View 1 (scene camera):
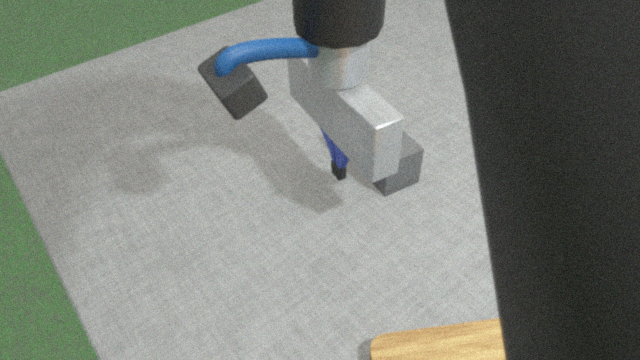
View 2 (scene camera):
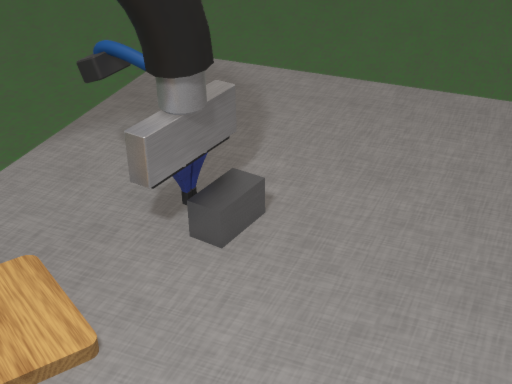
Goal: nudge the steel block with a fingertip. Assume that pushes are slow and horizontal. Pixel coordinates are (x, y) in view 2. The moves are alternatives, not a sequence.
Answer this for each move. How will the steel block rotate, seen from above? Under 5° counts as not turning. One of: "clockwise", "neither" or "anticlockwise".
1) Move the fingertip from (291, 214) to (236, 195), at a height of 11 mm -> anticlockwise
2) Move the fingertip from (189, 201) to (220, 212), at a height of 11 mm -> neither
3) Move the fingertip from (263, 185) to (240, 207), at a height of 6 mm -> neither
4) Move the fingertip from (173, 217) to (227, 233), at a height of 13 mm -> anticlockwise
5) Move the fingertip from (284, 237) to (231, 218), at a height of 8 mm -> neither
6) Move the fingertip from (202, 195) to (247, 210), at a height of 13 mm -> clockwise
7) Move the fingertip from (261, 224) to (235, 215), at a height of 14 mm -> neither
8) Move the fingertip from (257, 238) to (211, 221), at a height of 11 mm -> clockwise
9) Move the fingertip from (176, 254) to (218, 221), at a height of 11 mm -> neither
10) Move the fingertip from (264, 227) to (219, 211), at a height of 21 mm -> clockwise
